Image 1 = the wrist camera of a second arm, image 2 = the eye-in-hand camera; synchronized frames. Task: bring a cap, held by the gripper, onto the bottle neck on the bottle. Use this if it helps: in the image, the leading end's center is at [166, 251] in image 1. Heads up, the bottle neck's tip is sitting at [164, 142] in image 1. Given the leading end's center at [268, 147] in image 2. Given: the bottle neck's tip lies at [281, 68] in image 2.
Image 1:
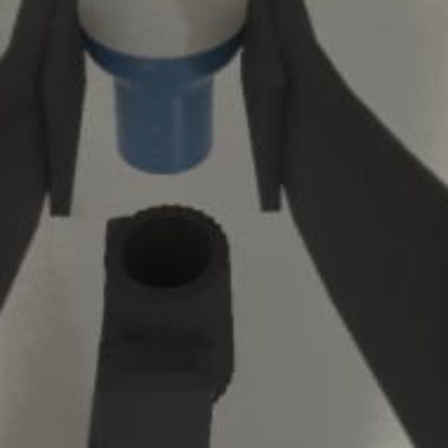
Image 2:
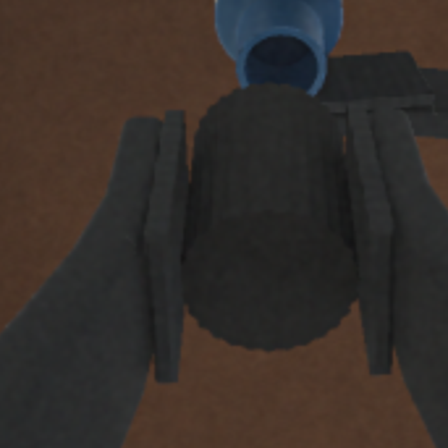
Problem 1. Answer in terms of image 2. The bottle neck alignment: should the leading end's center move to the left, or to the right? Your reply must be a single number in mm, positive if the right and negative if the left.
2.0

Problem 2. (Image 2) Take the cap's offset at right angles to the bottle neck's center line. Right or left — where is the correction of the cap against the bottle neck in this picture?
Right

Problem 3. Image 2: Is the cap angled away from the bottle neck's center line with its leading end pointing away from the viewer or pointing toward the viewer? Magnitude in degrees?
3 deg toward

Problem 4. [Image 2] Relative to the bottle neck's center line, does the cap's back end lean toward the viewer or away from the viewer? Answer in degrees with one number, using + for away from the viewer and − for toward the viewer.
3
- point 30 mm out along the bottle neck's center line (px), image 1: [167, 296]
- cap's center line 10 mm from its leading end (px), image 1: [170, 297]
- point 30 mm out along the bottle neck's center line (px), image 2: [286, 177]
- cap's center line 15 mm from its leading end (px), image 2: [269, 220]
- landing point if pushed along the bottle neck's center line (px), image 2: [267, 69]
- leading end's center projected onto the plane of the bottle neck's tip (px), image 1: [164, 132]

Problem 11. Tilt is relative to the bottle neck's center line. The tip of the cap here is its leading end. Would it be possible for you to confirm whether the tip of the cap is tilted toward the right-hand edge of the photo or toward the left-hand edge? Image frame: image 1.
It is tilted toward the left-hand edge.

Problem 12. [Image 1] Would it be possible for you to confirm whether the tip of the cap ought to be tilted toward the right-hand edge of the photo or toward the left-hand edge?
It ought to be tilted toward the right-hand edge.
